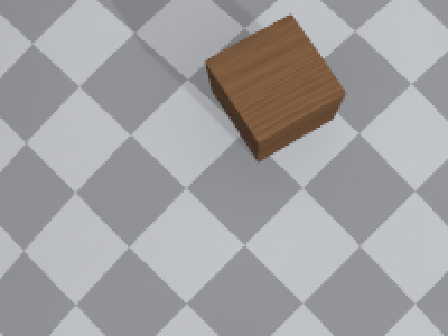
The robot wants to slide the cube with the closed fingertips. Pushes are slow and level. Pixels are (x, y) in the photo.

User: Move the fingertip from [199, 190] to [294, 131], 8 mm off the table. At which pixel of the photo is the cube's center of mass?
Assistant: [273, 91]

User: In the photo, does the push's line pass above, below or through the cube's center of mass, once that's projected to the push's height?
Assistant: Below it

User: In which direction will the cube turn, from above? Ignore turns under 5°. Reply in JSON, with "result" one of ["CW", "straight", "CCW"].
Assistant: {"result": "CCW"}
